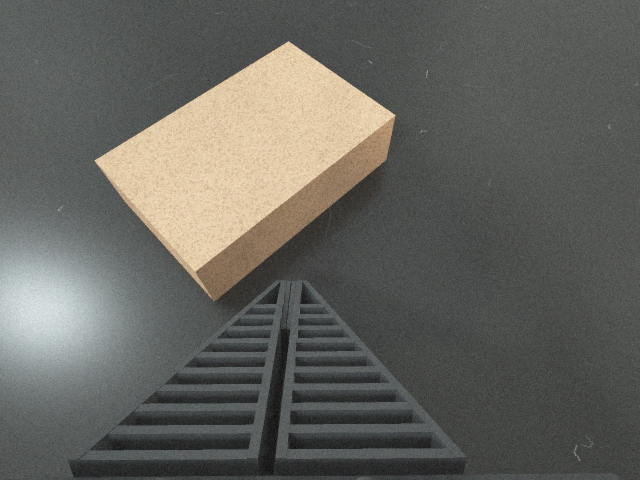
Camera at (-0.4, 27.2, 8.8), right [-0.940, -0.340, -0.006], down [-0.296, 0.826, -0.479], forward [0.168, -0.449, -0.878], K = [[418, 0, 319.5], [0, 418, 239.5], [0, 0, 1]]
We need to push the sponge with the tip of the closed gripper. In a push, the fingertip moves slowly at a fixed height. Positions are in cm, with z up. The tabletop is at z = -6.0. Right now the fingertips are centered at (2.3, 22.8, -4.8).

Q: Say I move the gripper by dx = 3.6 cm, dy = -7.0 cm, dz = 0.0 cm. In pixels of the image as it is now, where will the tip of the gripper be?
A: (275, 129)

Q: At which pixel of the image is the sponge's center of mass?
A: (254, 160)

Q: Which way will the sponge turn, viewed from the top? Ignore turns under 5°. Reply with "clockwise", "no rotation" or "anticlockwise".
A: anticlockwise
